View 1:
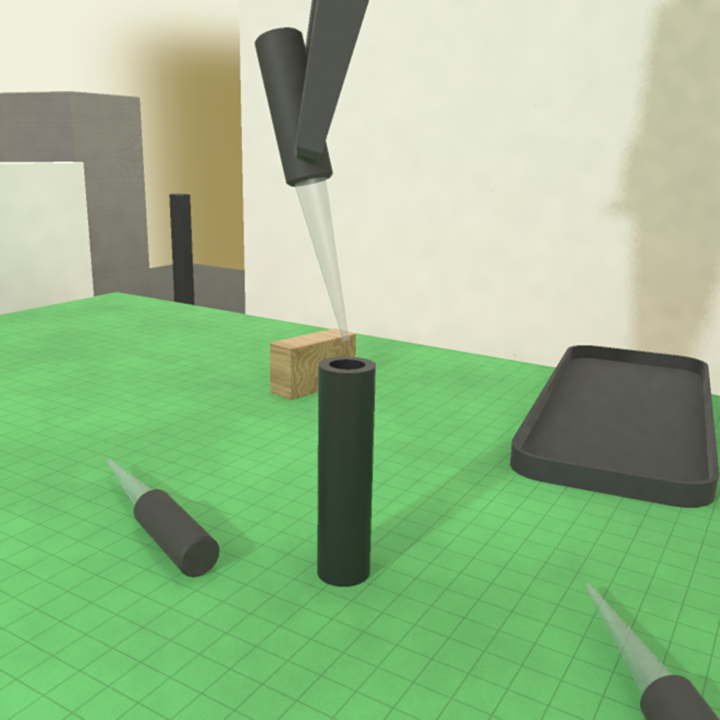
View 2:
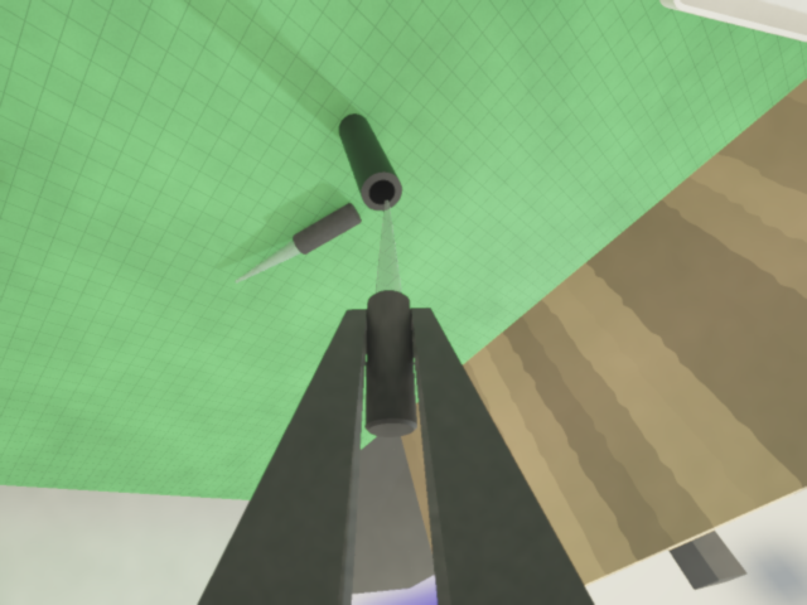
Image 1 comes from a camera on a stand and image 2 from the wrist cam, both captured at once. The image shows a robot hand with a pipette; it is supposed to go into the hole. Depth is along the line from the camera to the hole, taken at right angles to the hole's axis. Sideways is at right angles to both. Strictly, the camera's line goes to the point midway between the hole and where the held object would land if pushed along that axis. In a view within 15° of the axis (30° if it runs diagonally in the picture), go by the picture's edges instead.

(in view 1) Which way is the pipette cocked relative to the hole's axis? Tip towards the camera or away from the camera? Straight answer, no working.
towards
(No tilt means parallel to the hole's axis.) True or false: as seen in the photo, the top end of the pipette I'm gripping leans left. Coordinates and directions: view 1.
True
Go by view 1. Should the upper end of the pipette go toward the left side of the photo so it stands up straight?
No
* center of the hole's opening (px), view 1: (347, 364)
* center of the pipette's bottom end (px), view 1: (346, 340)
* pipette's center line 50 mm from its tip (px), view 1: (311, 188)
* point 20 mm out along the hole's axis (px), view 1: (348, 304)
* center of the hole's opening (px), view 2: (382, 192)
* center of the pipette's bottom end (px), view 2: (386, 202)
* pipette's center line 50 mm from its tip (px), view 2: (388, 296)
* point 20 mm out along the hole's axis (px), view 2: (392, 215)
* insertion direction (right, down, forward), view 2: [-0.24, -0.66, 0.71]
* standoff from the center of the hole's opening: 8 mm
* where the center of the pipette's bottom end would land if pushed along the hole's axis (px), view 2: (382, 193)
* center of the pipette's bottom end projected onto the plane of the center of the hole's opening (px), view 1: (345, 364)
